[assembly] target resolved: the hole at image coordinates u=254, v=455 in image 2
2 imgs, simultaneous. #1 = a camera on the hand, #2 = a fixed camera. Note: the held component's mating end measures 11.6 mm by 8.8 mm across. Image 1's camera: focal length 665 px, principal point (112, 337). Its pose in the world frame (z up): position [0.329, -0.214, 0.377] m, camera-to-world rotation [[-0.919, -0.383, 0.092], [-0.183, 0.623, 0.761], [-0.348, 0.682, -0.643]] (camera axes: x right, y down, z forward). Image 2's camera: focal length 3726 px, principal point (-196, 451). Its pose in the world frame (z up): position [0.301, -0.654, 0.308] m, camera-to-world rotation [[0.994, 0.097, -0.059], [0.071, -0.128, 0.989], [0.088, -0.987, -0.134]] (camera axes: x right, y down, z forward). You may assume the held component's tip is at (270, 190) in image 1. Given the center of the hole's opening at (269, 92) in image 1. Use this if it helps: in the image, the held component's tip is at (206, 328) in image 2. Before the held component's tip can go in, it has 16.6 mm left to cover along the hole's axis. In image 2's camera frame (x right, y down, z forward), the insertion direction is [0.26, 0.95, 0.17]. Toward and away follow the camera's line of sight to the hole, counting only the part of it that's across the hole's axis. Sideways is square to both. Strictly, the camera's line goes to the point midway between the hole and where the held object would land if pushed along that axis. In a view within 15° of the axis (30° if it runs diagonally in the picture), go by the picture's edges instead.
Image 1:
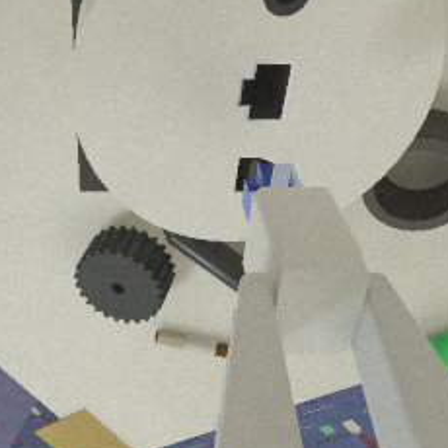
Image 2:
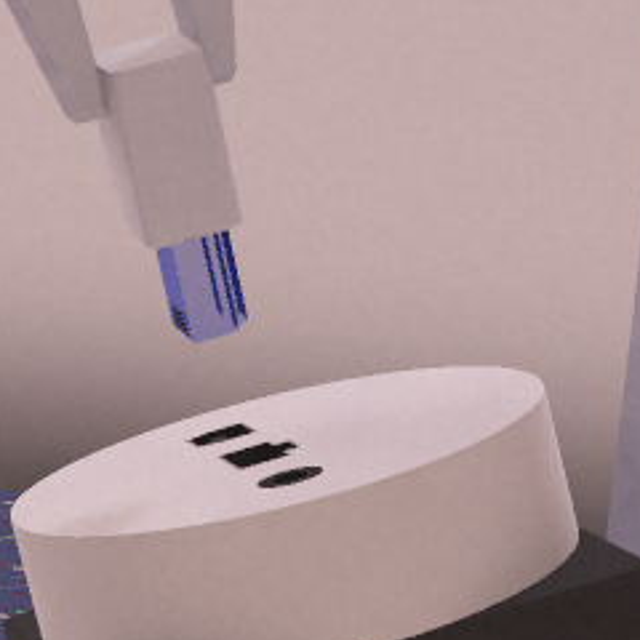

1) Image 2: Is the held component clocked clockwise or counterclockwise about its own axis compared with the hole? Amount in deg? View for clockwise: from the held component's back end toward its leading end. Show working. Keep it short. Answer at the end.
Across its leading end, its midline runs from (176, 337) to (236, 320)
Matched to the hole, that would run from (176, 337) to (236, 320)
So it's rolled about 0°
Final answer: 0°
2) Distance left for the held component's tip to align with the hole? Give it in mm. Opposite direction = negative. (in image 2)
-2.1
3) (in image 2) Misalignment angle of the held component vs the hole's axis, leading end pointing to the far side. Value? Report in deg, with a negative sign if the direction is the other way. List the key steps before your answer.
If it were straight, the held component would be seen about 80° from end-on
It's seen about 74° from end-on
Its back end leans 80 - 74 = 6° to the near side, so its leading end points to the far side
Final answer: 6
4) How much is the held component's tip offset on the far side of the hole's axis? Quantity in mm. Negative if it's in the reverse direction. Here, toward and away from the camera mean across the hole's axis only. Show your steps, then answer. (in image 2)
Image 2: leading end at (206, 328), hole at (254, 455)
Image 1: leading end at (270, 190), hole at (269, 92)
Let g be the gap along the axis, d the offset away from image 2's camera, and s the offset to the right in image 2
s ≈ -2.1 mm
In image 2 it looks 18.7 mm out along the axis: 0.98 g + 0.2 d = 18.7
In image 1 it looks -5.6 mm across the axis (right is positive): -0.61 d - 0.79 s = -5.6
Solving: g = 16.7 mm, d = 11.9 mm
Final answer: 11.9
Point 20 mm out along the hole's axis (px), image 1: (286, 144)
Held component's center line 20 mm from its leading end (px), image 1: (290, 243)
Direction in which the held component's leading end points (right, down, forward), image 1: [0.00, -0.65, 0.76]
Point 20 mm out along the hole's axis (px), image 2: (218, 315)
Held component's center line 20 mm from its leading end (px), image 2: (175, 192)
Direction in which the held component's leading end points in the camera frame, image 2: [0.24, 0.93, 0.28]
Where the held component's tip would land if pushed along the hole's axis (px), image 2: (235, 442)
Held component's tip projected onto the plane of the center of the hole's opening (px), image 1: (258, 146)
